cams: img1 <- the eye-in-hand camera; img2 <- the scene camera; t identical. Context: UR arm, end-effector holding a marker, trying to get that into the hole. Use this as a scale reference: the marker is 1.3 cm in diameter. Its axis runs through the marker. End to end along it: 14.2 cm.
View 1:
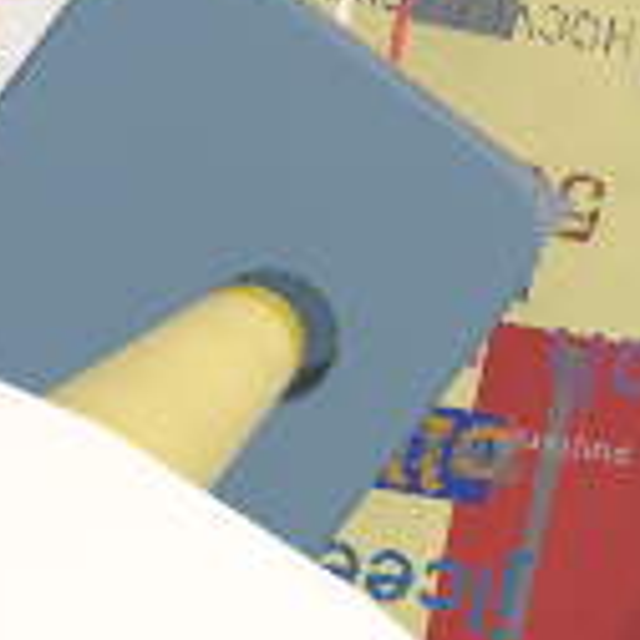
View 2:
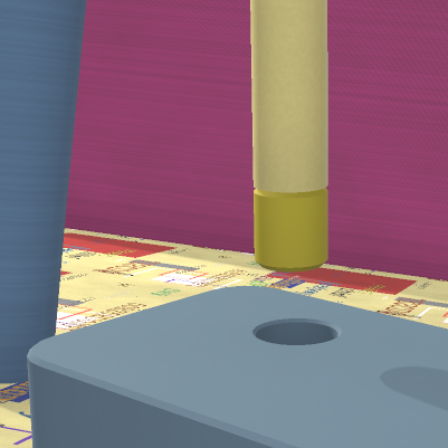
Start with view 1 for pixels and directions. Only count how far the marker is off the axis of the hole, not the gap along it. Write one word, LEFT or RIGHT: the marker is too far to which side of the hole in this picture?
LEFT

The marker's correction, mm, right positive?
1 mm

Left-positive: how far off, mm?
1 mm

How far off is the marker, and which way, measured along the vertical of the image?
1 mm toward the top
